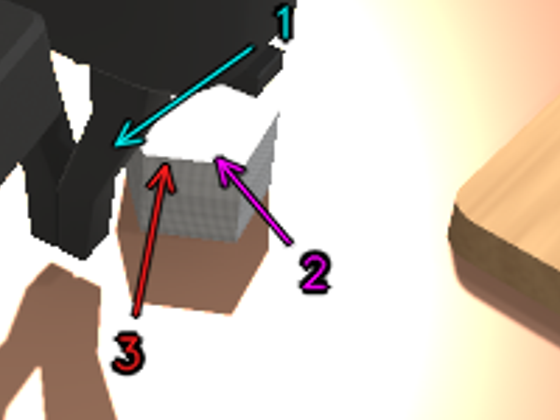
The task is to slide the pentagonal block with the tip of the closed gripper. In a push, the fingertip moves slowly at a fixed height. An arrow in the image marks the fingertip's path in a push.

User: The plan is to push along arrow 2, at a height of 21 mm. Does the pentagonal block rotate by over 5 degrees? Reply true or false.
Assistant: false
